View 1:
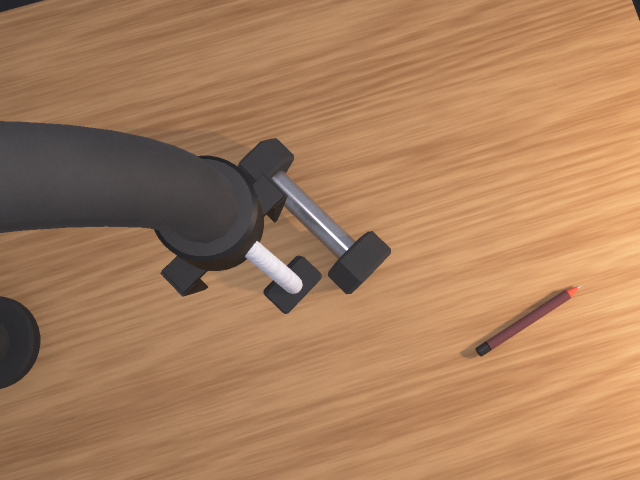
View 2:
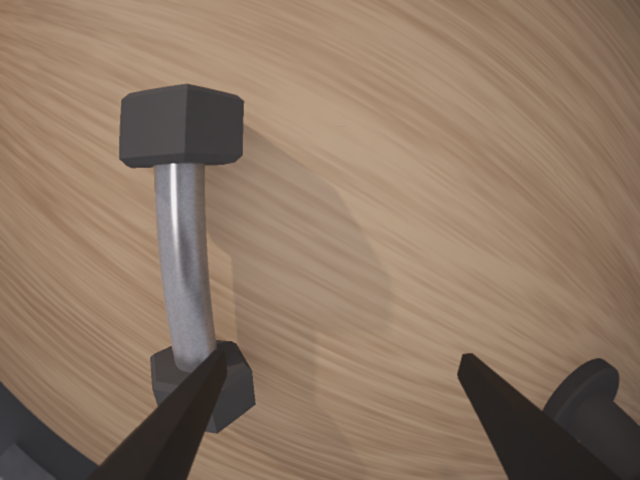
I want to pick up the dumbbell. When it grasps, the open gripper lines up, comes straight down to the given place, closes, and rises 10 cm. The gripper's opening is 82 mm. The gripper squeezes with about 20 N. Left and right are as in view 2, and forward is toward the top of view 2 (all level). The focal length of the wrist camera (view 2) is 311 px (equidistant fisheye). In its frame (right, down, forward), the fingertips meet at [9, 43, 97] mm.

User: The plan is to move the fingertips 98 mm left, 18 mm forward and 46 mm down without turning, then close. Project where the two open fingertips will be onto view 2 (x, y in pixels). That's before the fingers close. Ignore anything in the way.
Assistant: [88, 265] and [218, 275]

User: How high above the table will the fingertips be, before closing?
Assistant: 25 mm

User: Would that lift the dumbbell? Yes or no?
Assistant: Yes

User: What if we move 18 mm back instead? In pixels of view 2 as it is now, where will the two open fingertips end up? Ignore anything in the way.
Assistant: [232, 400] and [450, 401]

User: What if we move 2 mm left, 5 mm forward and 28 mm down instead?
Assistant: [237, 315] and [431, 319]

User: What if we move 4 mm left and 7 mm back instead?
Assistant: [218, 376] and [446, 380]

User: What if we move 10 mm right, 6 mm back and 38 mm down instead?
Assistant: [270, 327] and [445, 328]
